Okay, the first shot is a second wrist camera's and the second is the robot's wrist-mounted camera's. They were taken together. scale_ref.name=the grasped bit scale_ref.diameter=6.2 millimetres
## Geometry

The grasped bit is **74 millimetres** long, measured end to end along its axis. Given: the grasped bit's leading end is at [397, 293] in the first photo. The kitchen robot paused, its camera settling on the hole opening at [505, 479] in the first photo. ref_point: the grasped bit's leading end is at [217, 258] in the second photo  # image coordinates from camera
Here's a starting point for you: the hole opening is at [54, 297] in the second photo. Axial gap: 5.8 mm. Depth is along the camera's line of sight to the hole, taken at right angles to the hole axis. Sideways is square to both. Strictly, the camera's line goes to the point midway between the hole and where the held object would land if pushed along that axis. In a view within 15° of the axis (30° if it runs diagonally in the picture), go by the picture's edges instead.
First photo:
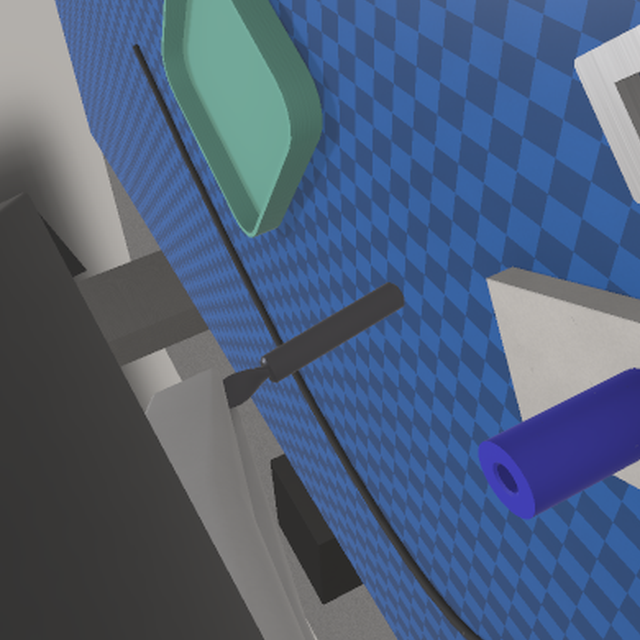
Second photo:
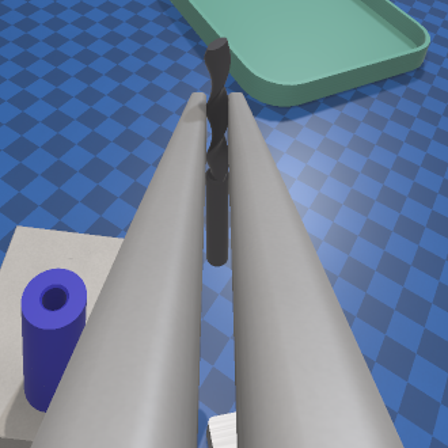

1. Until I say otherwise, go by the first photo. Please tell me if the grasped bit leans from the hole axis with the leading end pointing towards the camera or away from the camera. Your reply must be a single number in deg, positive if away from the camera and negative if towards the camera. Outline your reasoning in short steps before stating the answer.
Leading end at [397, 293]
30 mm back along its center line: [279, 363]
If it were straight, that would be at [273, 347]
The difference has a component of 2.5 px away from the camera
At about 1.35 px/mm, that's 2.5 / 1.35 = 1.9 mm
Its tail end leans asin(1.9 / 30) = 4° that way, so its leading end points towards the camera
So: -4
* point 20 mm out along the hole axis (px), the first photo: [425, 521]
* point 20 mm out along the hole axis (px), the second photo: [54, 248]
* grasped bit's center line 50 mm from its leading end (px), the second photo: [217, 124]
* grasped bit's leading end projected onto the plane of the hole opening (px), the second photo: [214, 271]
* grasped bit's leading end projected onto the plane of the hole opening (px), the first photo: [420, 283]
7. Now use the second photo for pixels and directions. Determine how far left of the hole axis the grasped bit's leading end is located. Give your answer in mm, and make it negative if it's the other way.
-43.0
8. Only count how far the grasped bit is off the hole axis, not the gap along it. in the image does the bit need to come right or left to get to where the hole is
left
